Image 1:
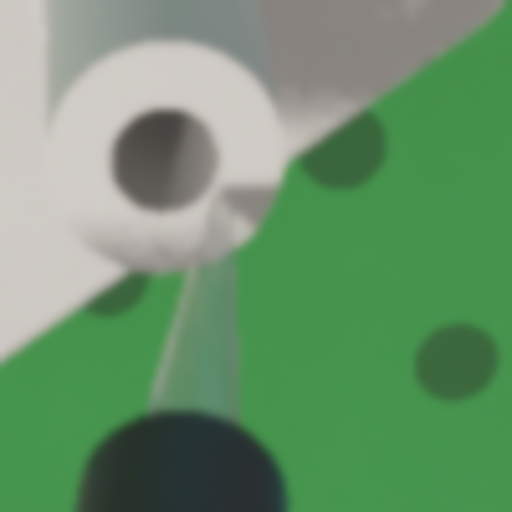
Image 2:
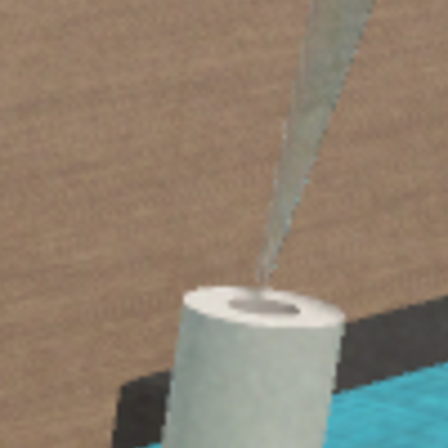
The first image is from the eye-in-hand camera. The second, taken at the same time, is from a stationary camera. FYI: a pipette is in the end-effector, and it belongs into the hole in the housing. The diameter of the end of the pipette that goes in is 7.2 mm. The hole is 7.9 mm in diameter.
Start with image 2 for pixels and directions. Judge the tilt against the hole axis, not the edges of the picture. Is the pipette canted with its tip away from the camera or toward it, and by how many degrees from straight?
Tip away from the camera, 3°
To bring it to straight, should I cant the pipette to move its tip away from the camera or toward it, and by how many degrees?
Tip toward the camera, 3°
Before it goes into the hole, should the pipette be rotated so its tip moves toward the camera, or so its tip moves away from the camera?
It should be rotated so its tip moves toward the camera.
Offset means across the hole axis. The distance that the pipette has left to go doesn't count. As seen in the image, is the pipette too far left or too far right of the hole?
Too far left
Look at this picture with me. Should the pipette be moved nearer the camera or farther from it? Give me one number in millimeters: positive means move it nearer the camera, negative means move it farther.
+5 mm
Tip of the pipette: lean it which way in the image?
Right
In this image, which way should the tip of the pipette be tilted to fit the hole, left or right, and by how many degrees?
Right, 7 degrees
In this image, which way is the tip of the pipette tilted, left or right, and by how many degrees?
Left, 7 degrees
